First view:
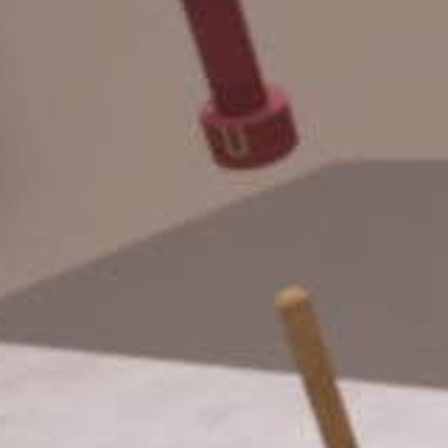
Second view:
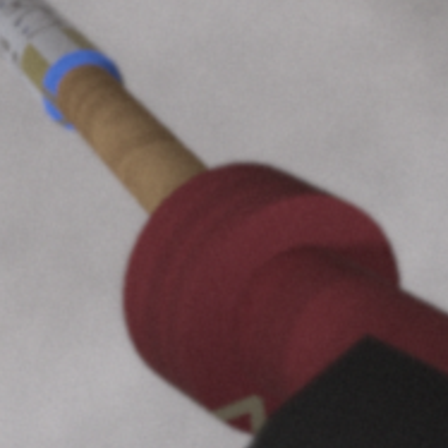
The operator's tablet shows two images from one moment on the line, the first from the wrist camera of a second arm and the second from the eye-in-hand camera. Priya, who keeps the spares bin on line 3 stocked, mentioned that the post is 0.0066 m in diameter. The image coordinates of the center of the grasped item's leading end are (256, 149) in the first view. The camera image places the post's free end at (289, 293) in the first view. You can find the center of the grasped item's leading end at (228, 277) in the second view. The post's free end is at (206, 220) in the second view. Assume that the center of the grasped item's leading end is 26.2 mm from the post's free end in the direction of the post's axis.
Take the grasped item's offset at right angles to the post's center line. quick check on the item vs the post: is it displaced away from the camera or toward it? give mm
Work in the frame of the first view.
away from the camera, 6.0 mm
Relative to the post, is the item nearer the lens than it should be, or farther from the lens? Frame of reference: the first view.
Farther
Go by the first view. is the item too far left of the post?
no
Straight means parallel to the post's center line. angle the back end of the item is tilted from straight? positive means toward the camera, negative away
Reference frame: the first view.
+15°
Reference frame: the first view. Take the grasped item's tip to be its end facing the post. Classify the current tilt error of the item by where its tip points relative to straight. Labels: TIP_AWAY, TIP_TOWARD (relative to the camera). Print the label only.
TIP_AWAY
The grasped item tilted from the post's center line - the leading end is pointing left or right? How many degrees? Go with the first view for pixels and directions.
1 deg left
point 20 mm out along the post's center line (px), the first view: (255, 192)
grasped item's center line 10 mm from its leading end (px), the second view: (306, 323)
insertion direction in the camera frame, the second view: [-0.34, -0.23, 0.91]
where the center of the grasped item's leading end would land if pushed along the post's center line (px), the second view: (141, 180)
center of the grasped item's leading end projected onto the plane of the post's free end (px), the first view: (299, 280)
